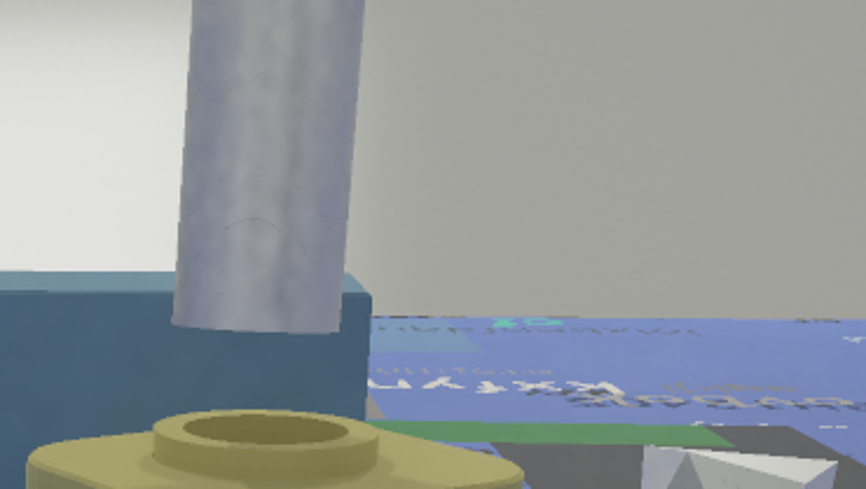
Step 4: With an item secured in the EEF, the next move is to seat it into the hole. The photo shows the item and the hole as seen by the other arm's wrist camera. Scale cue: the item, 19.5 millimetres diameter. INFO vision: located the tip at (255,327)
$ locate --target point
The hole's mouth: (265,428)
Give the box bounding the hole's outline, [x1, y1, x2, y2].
[182, 414, 349, 444]

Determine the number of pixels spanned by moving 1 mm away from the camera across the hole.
1.5

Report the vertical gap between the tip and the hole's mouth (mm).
13 mm

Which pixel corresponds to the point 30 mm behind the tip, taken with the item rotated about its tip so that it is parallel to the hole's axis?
(265,65)

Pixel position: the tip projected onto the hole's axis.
(269,323)

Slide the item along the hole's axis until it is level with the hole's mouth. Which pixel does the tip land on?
(250,434)

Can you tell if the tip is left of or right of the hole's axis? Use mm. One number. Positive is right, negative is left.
-2

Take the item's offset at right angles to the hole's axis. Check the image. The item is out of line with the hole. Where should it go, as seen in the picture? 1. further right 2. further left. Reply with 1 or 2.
1

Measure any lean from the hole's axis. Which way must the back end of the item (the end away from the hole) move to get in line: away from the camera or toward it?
Toward it

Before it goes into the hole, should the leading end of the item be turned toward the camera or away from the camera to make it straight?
away

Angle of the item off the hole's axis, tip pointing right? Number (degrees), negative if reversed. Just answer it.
-2

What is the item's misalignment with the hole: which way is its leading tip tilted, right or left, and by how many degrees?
Left, 2 degrees

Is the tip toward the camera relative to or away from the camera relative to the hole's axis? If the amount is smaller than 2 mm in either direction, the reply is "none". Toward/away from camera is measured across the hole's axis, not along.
toward

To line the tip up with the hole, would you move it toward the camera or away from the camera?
away
